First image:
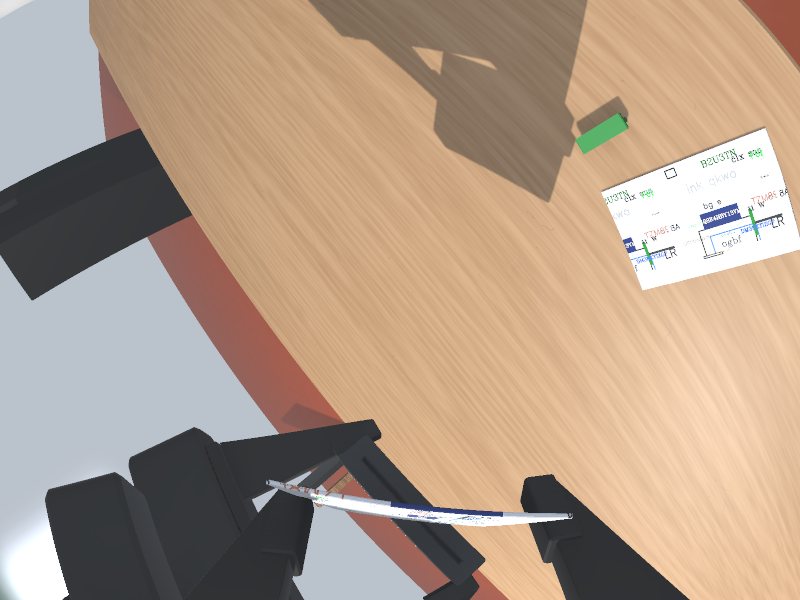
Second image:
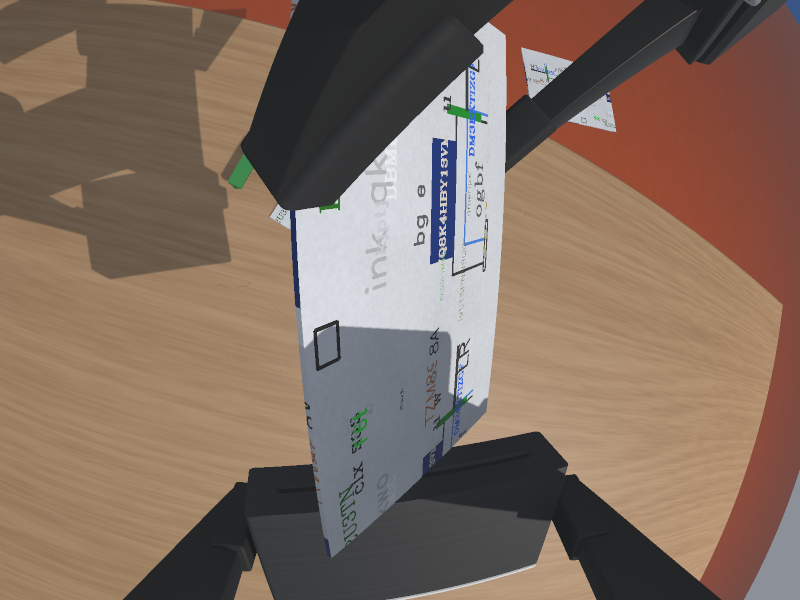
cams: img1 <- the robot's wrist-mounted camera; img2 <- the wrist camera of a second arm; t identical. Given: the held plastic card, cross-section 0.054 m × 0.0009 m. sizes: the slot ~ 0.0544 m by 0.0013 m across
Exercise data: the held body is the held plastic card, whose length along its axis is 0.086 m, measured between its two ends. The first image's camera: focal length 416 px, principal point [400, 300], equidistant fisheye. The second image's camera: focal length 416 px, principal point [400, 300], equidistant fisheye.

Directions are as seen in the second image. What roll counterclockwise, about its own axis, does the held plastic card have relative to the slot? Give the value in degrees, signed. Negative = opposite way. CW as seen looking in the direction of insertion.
41
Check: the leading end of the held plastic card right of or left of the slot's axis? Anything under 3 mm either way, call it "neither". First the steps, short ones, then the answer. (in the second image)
Tip at [424, 472], slot at [412, 475]
Gap along the axis ≈ 2.8 mm
Pushed straight in, it lands at [423, 482]
Its miss has a component of 11.7 px right
Scale that way ≈ 4.92 px/mm
Offset = 11.7 / 4.92 = 2.4 mm
Answer: neither
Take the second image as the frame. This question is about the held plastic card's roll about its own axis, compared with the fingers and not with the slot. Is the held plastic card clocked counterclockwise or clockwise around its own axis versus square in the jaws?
Clockwise
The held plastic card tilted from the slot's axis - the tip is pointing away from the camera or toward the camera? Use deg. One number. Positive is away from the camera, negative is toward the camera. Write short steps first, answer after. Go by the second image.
If it were straight, the held plastic card would be seen about 49° from end-on
It's seen about 48° from end-on
Its tail end leans 49 - 48 = 1° toward the camera, so its tip points away from the camera
Answer: 1
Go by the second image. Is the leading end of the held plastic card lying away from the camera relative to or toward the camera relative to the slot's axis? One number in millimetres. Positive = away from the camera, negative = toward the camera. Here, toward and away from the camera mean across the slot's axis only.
-2.3
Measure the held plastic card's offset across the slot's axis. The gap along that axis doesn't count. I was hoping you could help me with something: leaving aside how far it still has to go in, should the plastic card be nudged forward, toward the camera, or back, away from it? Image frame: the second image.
back
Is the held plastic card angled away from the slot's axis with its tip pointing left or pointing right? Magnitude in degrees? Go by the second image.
0°
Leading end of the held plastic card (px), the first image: [408, 518]
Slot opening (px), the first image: [410, 510]
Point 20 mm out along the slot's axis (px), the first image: [413, 508]
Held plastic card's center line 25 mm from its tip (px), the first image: [410, 517]
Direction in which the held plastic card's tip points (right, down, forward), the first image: [0.00, 0.52, 0.85]
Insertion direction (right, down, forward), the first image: [-0.02, 0.52, 0.85]
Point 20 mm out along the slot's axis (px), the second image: [414, 392]
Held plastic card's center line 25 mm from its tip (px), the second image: [429, 360]
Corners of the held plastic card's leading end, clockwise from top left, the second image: [333, 551], [480, 414], [483, 415], [337, 554]
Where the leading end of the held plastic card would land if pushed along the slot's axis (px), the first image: [408, 519]
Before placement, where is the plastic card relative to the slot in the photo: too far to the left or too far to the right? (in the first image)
It's too far to the left.
